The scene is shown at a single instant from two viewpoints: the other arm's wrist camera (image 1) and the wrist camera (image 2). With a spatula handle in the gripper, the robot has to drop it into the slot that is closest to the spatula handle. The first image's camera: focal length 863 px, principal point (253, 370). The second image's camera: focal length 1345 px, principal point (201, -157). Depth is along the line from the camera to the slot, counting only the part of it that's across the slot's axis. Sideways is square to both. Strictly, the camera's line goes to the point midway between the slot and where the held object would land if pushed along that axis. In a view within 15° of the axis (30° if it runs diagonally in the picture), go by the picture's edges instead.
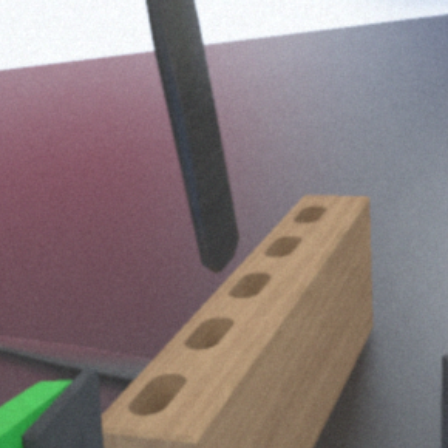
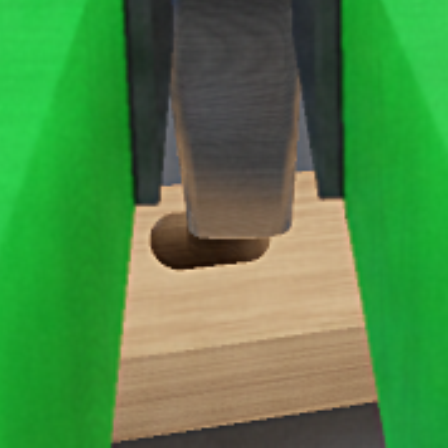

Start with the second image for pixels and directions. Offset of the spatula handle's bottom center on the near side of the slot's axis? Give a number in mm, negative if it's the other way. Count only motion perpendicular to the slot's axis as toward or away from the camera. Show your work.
The second image: bottom at (240, 229), slot at (210, 237)
The first image: bottom at (223, 263), slot at (209, 332)
Let g be the gap along the axis, d the offset away from the second image's camera, and s the offset to the right in the second image
s ≈ 3.5 mm
In the second image it looks 3.1 mm out along the axis: 0.4 g + 0.92 d - 0.02 s = 3.1
In the first image it looks 17.7 mm out along the axis: 0.91 g + 0.37 d + 0.19 s = 17.7
Solving: g = 21.0 mm, d = -5.7 mm
=> 5.7

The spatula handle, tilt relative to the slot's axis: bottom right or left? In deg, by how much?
right, 10°

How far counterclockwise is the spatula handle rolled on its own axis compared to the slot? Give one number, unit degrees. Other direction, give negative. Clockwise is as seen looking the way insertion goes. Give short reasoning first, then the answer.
Across its bottom, its midline runs from (208, 230) to (271, 228)
Matched to the slot, that would run from (209, 235) to (270, 223)
So it's rolled about 9° clockwise
=> -9

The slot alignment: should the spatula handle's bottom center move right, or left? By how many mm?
left, 3.5 mm

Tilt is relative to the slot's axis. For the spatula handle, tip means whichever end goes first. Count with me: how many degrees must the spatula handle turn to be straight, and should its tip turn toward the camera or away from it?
9 degrees, toward the camera.

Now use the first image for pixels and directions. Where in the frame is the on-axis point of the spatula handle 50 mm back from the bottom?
(185, 77)

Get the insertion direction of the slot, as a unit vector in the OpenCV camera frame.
[0.09, 0.88, 0.47]

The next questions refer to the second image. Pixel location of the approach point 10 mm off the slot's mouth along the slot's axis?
(222, 214)

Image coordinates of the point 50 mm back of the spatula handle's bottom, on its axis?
(235, 93)

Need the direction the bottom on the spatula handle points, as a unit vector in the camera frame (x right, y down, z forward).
[0.04, 0.56, 0.83]

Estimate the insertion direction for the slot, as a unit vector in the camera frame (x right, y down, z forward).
[-0.18, 0.60, 0.78]

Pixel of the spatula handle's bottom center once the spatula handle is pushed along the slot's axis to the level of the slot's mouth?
(213, 277)

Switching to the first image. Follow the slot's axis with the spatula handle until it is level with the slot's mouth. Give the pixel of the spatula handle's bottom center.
(231, 335)

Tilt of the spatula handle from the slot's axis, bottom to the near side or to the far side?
far side

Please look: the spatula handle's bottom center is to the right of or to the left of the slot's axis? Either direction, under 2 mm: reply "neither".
right

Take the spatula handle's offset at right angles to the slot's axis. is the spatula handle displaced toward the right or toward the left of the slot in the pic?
toward the right
